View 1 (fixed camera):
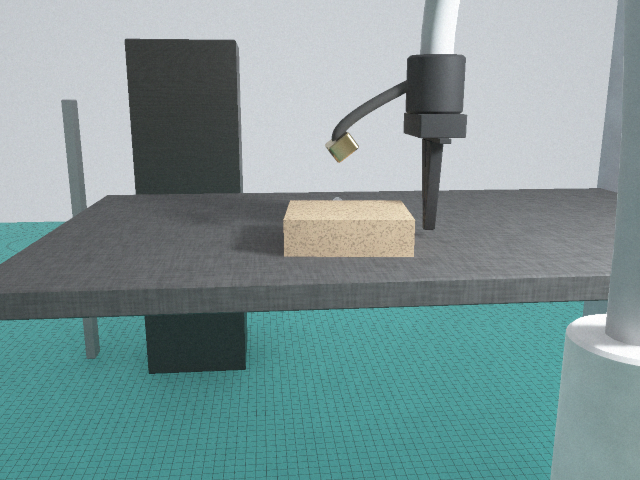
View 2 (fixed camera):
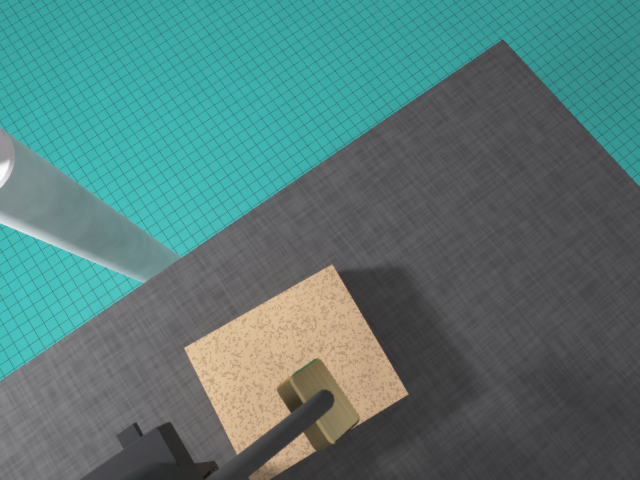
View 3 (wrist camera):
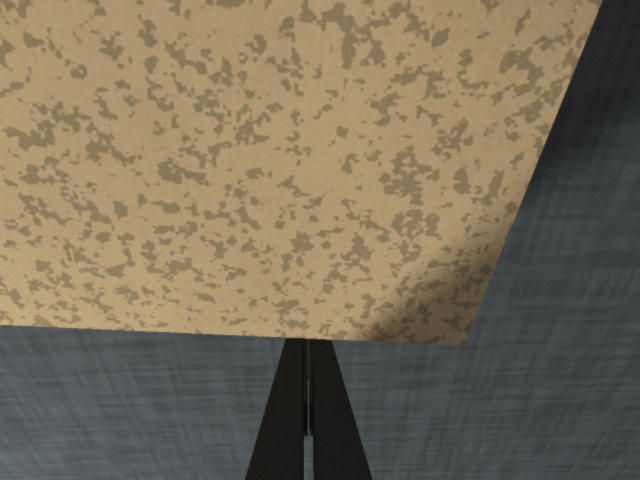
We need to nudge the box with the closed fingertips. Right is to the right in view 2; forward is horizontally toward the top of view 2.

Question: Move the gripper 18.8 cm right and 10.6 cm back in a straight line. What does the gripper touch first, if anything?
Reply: The steel cone
